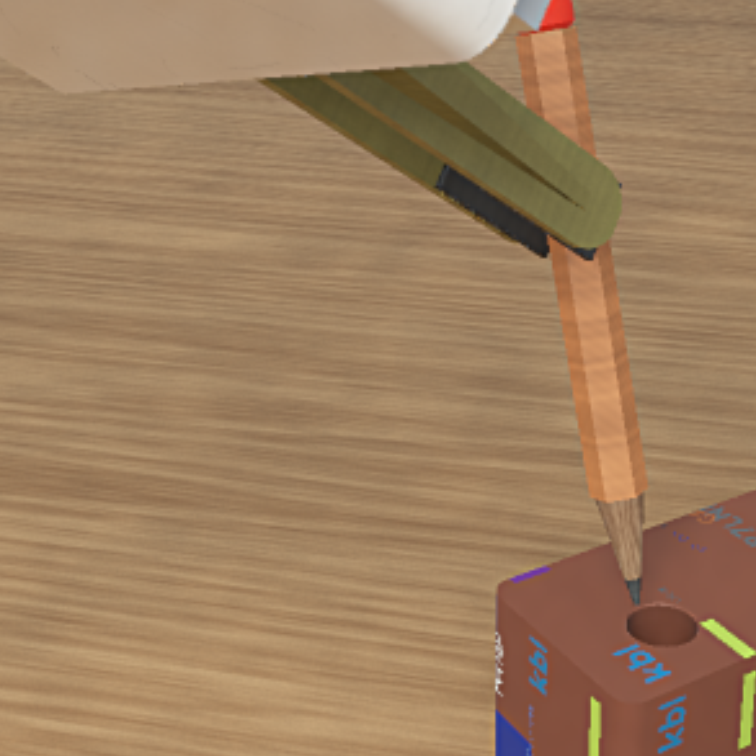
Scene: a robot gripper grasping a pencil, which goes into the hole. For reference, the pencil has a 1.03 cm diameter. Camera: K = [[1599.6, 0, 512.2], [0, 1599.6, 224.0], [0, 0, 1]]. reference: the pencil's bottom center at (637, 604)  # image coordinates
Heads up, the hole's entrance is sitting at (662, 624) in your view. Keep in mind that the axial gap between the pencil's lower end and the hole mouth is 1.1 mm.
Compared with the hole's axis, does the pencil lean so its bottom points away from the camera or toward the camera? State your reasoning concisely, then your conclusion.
If it were straight, the pencil would be seen about 56° from end-on
It's seen about 68° from end-on
Its top leans 68 - 56 = 12° away from the camera, so its bottom points toward the camera
So: toward
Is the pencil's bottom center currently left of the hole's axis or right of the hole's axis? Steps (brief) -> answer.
Bottom at (637, 604), hole at (662, 624)
Gap along the axis ≈ 1.1 mm
Pushed straight in, it lands at (636, 610)
Its miss has a component of 26.0 px left
Scale that way ≈ 5.75 px/mm
Offset = 26.0 / 5.75 = 4.5 mm
So: left
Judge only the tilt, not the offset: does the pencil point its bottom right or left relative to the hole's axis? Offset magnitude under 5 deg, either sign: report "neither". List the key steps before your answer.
Bottom at (637, 604)
50 mm back along its center line: (593, 328)
If it were straight, that would be at (648, 345)
The difference has a component of 57.5 px left
At about 5.96 px/mm, that's 57.5 / 5.96 = 9.6 mm
Its top leans asin(9.6 / 50) = 11° that way, so its bottom points right
So: right
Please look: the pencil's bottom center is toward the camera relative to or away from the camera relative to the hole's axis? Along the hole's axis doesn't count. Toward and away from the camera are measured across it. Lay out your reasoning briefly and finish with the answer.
Bottom at (637, 604), hole at (662, 624)
Gap along the axis ≈ 1.1 mm
Pushed straight in, it lands at (636, 610)
Its miss has a component of 12.6 px away from the camera
Scale that way ≈ 3.31 px/mm
Offset = 12.6 / 3.31 = 3.8 mm
So: away
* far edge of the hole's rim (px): (662, 604)
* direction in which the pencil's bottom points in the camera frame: [0.16, 0.98, 0.13]
